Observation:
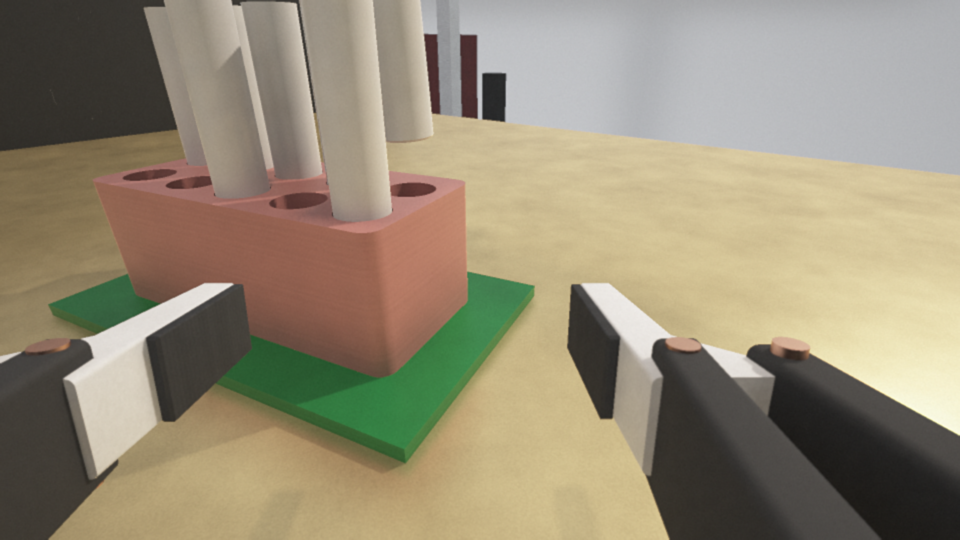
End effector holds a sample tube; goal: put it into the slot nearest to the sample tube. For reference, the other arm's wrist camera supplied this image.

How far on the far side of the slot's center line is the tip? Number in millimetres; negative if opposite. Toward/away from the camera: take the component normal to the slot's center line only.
0
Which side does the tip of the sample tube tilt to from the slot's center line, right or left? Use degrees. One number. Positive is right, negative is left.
3
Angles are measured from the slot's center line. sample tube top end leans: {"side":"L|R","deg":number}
{"side":"L","deg":3}
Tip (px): (407, 138)
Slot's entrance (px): (410, 189)
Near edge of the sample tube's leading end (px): (407, 142)
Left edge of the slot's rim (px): (384, 190)
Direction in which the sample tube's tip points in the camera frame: [0.06, 0.89, 0.44]
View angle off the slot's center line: 74 deg
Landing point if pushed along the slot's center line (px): (411, 189)
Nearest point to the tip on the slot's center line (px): (406, 138)
